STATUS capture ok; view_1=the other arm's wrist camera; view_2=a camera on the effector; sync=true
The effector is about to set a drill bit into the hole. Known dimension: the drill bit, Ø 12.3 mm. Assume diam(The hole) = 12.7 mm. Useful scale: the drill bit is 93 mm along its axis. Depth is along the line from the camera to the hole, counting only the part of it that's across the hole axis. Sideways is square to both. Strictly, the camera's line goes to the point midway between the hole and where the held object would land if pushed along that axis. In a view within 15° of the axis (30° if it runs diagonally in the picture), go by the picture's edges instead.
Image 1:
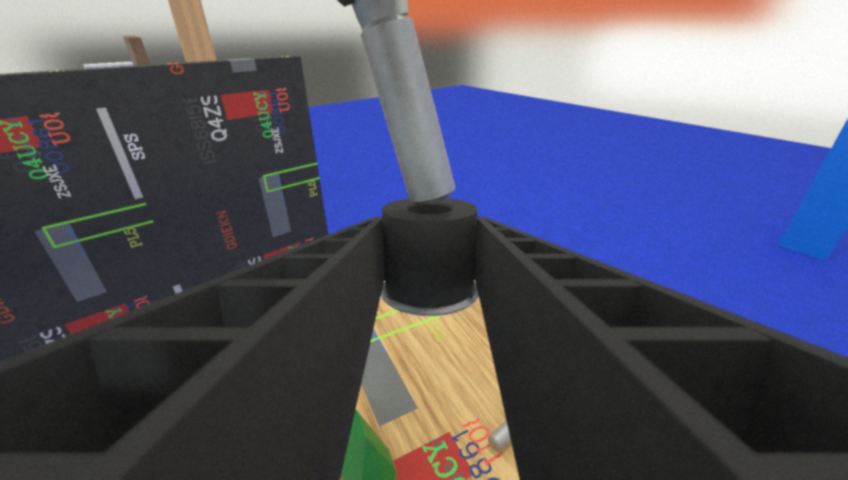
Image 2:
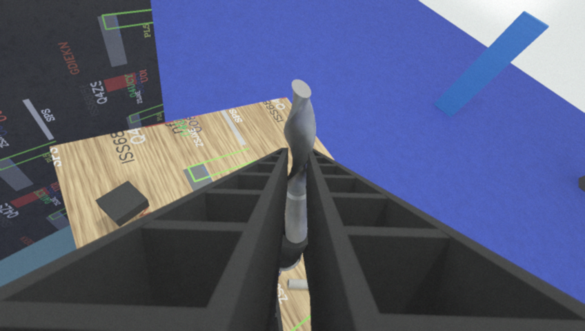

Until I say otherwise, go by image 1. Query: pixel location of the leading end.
[433, 197]
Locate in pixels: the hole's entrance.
[429, 207]
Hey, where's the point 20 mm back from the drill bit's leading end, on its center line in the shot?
[412, 120]
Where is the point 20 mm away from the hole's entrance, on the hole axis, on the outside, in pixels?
[429, 134]
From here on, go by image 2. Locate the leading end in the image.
[296, 234]
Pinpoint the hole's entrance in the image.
[290, 228]
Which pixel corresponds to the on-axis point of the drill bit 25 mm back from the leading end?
[296, 209]
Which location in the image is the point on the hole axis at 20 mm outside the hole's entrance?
[300, 208]
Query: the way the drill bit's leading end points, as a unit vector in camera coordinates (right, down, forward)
[-0.02, 0.71, 0.71]
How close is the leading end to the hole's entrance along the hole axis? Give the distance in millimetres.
4 mm
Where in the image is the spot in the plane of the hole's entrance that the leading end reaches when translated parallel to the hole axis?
[294, 238]
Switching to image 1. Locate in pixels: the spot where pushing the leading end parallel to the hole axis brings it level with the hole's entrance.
[433, 214]
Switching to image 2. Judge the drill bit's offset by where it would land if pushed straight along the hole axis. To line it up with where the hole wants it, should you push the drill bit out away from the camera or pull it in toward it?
Push out
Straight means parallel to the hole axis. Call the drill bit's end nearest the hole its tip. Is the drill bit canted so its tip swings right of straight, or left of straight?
Right
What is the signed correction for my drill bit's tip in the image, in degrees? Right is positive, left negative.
-13°
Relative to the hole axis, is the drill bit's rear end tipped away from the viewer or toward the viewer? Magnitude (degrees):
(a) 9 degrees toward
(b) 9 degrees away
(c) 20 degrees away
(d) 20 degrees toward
a
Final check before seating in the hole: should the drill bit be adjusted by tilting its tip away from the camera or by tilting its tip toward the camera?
It should be adjusted by tilting its tip 9° toward the camera.
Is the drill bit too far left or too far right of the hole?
right
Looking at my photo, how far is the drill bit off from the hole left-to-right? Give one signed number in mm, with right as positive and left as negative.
+4 mm
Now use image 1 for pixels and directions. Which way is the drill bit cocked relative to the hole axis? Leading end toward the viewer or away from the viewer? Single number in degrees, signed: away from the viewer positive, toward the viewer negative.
1
